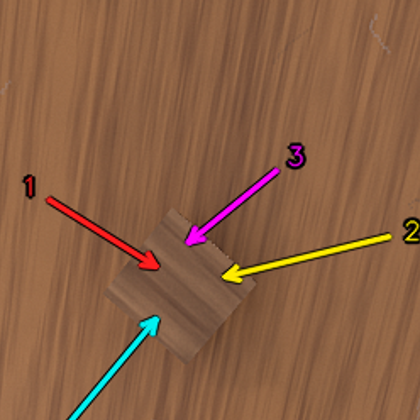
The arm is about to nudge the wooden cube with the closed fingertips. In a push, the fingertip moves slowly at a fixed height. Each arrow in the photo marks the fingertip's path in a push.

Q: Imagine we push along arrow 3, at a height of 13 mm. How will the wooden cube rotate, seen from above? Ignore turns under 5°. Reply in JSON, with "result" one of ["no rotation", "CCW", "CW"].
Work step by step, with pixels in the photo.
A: The push goes from (276, 170) to (189, 242).
In the photo, it goes mostly left.
The center of mass is at (185, 287).
The push's line passes above the center of mass.
Pushing left, above the center of mass, turns it counterclockwise.
Answer: {"result": "CCW"}
